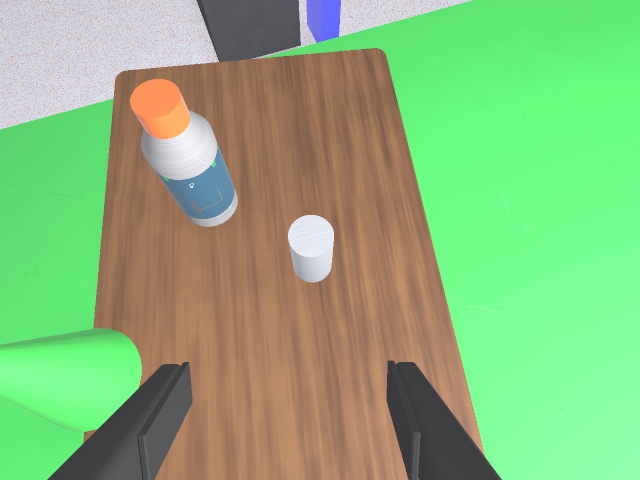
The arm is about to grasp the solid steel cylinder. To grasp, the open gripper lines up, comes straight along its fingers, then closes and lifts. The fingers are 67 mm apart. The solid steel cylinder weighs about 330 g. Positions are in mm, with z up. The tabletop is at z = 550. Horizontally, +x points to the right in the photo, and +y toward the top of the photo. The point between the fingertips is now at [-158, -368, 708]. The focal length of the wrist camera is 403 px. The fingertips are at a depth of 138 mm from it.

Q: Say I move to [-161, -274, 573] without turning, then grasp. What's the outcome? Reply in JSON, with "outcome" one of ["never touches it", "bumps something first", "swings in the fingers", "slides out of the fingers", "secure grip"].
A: {"outcome": "secure grip"}

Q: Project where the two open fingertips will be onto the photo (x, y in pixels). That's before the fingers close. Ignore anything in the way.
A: [256, 257] and [346, 256]
